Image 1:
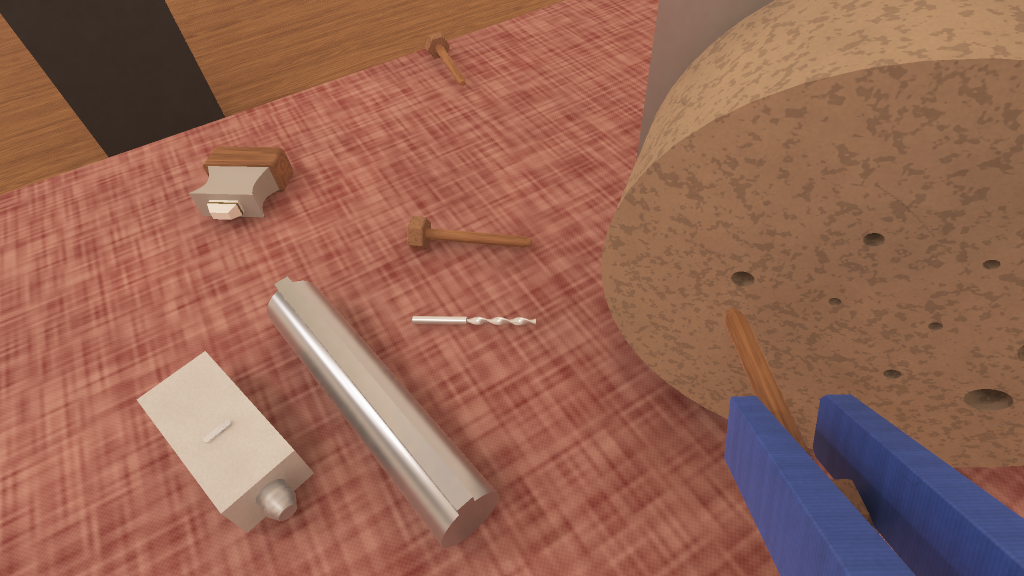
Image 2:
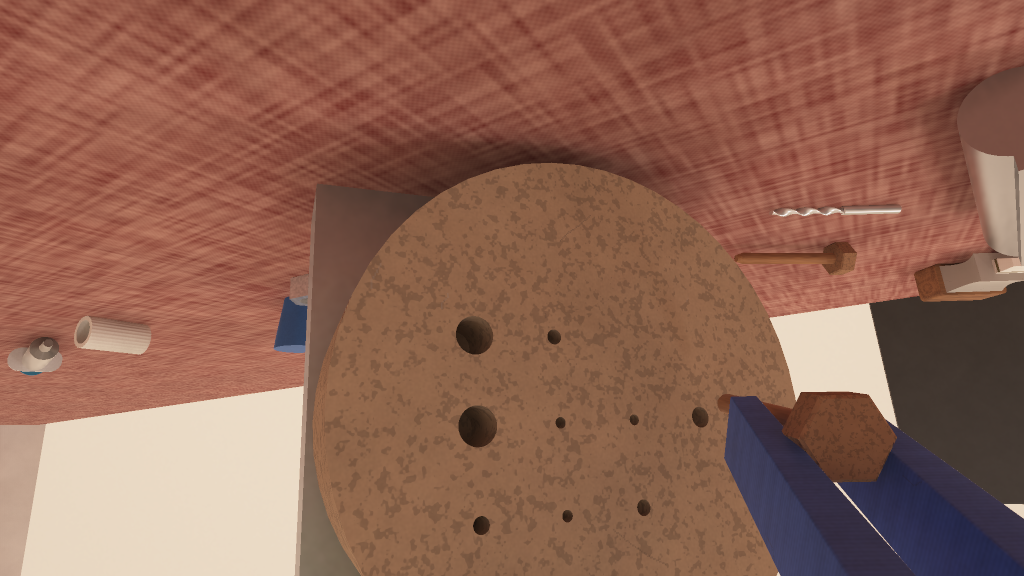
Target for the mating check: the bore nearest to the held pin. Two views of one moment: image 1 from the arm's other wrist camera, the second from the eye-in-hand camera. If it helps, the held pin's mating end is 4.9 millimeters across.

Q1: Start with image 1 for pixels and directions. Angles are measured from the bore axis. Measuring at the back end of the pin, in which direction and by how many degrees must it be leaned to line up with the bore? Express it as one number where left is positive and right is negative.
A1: +24°
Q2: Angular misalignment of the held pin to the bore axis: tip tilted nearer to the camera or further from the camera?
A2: Further
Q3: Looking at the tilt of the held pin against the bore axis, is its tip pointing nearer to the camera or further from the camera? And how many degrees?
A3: 8° further
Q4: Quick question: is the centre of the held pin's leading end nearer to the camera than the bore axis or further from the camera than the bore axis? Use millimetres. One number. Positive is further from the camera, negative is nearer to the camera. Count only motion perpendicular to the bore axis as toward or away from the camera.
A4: 3
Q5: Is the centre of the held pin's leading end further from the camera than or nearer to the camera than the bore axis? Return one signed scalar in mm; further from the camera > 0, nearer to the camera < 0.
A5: 3
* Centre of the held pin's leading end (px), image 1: (732, 312)
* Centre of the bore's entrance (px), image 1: (742, 279)
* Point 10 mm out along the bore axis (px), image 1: (736, 310)
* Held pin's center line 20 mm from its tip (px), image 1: (761, 379)
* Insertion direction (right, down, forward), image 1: [0.38, -0.73, 0.57]
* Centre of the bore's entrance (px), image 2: (700, 417)
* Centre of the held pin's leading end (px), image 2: (723, 402)
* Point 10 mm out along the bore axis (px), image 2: (727, 414)
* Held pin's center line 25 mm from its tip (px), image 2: (767, 415)
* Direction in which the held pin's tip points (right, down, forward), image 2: [0.02, 0.10, 0.99]
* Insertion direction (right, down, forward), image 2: [-0.37, 0.27, 0.89]
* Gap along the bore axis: 9 mm
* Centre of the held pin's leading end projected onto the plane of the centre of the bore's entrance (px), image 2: (700, 405)
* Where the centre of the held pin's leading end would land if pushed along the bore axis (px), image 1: (737, 286)
